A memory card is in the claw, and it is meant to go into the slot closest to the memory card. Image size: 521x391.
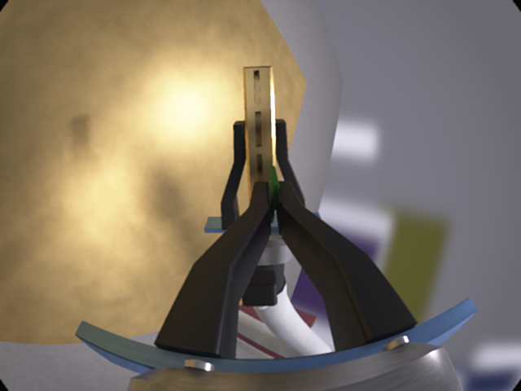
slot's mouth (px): [259, 171]
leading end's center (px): [271, 182]
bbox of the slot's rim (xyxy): [256, 153, 263, 188]
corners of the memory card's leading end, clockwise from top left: [271, 165], [274, 165], [270, 197], [267, 197]
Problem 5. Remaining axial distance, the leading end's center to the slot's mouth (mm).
Hard to tell from nearly end-on: roughly 6 to 22 mm. A look from the side would settle it.
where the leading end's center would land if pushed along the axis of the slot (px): [269, 176]
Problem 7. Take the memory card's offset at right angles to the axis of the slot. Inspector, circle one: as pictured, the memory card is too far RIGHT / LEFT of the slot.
Right
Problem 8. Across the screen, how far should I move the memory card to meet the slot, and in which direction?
8 mm to the left
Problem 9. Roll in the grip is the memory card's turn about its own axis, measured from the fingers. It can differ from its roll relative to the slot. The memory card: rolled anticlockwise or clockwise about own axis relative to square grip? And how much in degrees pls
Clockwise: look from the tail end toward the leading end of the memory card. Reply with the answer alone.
8 degrees clockwise
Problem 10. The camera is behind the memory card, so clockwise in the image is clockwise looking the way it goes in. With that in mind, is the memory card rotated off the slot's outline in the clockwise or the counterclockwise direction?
It's rotated off in the clockwise direction.
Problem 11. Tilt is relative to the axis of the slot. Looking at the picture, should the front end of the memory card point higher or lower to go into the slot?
lower
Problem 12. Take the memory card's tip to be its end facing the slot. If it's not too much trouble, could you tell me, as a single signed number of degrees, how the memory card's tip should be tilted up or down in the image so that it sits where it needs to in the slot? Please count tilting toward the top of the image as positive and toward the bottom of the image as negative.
-7°
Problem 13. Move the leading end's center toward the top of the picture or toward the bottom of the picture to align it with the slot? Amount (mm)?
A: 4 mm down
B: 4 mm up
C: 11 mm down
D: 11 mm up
B
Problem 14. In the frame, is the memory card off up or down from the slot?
down
